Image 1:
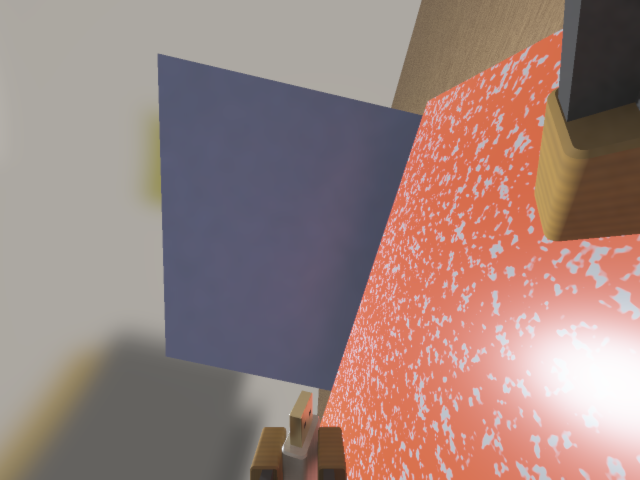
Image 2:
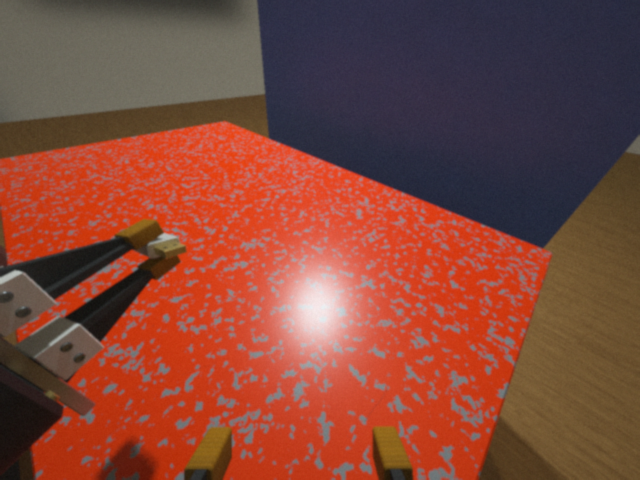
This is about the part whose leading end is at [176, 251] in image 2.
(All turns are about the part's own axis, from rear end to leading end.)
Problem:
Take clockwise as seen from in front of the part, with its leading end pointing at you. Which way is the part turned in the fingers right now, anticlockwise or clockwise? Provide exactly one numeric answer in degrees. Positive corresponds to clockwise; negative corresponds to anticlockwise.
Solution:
+17

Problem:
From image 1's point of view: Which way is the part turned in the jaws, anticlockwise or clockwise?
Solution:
clockwise
